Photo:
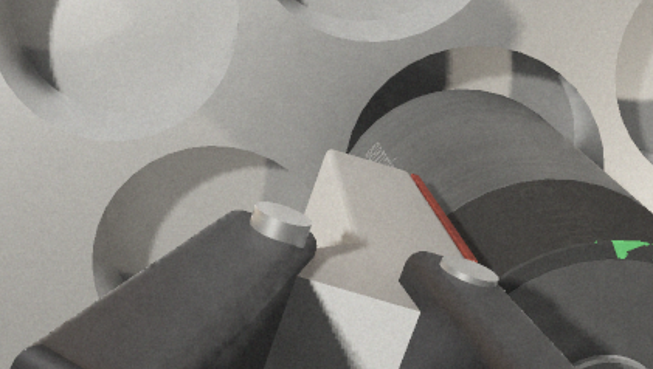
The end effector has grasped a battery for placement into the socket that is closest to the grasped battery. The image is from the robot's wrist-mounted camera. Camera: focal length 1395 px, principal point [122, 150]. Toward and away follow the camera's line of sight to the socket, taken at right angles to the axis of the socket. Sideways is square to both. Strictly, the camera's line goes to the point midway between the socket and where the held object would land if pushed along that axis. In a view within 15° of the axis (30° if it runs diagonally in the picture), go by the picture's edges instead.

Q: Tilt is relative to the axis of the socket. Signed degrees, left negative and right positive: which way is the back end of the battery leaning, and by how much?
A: +4°
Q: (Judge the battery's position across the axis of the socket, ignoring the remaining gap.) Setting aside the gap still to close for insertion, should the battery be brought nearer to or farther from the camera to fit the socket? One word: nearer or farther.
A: nearer
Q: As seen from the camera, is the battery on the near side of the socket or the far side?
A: far
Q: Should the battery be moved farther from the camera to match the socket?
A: No
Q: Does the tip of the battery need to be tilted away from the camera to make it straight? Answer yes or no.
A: yes
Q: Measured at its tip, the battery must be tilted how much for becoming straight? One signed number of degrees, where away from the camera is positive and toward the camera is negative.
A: +4°
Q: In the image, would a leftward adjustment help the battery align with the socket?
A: No
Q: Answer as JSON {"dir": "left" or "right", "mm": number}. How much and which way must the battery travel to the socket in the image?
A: {"dir": "right", "mm": 4.4}
